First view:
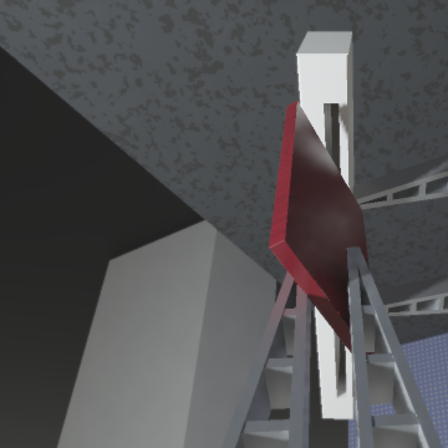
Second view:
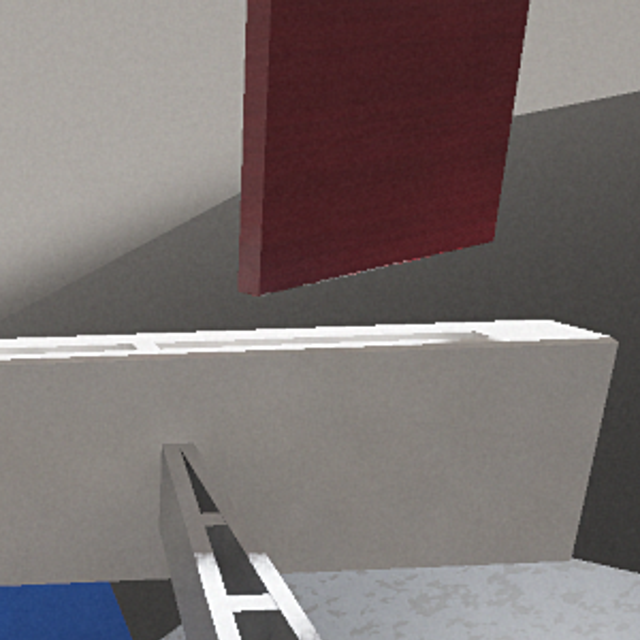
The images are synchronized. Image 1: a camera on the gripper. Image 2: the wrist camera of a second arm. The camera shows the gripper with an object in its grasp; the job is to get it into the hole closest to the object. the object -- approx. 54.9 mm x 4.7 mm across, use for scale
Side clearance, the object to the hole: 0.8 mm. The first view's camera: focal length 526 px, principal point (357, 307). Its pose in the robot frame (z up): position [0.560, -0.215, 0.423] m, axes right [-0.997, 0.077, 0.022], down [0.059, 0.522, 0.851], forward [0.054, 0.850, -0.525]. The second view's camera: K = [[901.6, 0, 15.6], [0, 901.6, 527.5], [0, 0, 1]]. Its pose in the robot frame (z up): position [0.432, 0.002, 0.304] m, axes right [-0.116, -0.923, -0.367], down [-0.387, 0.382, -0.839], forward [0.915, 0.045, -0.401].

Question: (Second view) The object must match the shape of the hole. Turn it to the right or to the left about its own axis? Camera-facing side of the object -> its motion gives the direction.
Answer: left

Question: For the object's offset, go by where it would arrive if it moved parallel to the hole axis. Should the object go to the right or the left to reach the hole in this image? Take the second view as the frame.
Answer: The left

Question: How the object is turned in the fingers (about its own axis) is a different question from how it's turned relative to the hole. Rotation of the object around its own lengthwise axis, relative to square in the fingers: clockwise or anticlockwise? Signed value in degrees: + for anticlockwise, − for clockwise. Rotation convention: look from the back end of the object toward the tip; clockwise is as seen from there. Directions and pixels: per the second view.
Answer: +27

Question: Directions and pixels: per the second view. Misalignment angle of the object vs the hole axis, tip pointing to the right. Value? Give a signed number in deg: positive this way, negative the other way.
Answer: +1

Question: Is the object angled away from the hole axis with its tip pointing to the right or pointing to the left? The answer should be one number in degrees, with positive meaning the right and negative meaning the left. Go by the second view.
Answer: +1

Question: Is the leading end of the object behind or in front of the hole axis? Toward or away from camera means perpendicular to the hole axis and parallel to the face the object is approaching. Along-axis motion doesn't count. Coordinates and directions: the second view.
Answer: behind

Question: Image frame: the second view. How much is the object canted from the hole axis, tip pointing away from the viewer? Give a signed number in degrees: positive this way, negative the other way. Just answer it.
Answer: +6

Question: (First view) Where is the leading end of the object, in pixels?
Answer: (327, 162)

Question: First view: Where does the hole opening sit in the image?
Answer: (333, 169)

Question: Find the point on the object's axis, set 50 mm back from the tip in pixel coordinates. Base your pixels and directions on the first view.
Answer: (329, 228)

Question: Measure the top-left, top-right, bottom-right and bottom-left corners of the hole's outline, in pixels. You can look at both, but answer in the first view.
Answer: (323, 103), (338, 103), (342, 225), (328, 225)

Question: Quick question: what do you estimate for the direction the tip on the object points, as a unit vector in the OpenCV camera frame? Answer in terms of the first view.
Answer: [-0.05, -0.66, 0.75]

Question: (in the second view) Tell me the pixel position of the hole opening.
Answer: (321, 340)

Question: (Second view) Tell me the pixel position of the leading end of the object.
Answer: (373, 265)

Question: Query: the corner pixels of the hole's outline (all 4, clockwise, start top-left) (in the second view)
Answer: (152, 342), (475, 331), (494, 337), (159, 349)

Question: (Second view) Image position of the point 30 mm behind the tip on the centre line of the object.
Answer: (392, 64)

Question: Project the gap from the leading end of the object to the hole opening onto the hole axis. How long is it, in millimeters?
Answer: 12 mm

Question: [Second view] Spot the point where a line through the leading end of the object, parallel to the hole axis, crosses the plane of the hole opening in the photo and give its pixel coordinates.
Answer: (365, 336)

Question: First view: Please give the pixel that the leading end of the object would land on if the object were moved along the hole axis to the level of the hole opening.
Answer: (329, 151)
